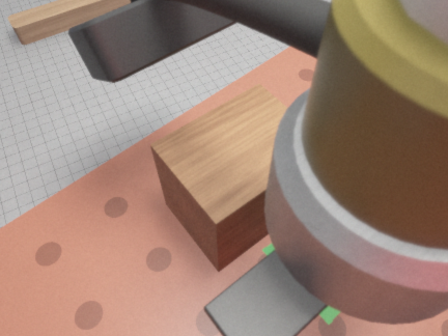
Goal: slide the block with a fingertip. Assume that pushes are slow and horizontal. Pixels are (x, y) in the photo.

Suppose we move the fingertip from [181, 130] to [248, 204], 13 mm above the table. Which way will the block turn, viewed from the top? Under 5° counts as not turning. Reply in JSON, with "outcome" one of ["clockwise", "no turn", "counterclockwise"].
{"outcome": "no turn"}
